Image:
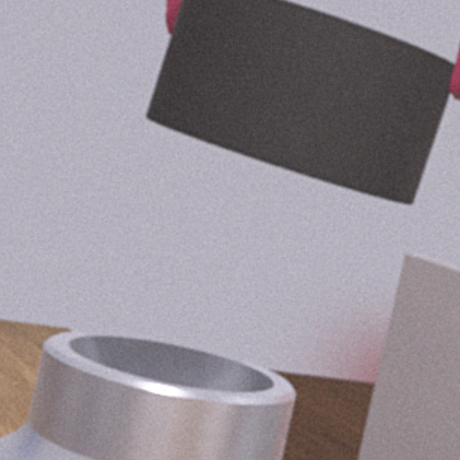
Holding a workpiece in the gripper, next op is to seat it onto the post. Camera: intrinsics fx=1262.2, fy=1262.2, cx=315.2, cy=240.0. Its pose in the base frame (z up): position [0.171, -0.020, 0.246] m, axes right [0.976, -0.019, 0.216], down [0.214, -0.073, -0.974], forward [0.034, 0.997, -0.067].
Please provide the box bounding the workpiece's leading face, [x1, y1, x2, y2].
[145, 117, 412, 205]

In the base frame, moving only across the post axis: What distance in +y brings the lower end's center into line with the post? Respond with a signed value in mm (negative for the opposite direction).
3.3

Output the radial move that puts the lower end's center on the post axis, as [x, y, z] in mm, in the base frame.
[-11.2, 3.3, 0.0]

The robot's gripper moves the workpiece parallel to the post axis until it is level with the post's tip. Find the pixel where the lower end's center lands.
[232, 379]

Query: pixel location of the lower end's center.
[279, 161]

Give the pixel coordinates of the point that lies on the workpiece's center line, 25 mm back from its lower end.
[324, 24]

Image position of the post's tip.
[172, 362]

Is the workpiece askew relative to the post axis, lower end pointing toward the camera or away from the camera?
away

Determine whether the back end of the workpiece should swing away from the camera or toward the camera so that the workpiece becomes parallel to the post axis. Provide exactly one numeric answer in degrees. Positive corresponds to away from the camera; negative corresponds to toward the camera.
2

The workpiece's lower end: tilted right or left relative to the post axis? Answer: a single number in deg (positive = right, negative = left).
-6

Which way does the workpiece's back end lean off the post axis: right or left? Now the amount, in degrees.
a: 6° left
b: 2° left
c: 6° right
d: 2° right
c

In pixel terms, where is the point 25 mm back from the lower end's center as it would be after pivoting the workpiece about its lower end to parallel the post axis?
[310, 21]

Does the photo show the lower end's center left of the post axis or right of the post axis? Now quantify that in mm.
right, 11.1 mm

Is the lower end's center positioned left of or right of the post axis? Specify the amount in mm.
right, 11.1 mm

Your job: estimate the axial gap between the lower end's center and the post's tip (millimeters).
39.7 mm

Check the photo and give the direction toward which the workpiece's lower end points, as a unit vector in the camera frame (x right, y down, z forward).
[-0.31, 0.95, 0.09]

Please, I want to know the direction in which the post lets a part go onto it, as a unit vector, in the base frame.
[0.00, 0.00, -1.00]

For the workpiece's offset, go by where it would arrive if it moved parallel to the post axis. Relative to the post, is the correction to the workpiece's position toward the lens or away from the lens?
Away from the lens

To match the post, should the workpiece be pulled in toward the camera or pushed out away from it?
Pushed out

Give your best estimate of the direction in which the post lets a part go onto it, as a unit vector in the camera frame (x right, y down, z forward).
[-0.22, 0.97, 0.07]

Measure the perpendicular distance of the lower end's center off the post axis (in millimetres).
11.7 mm
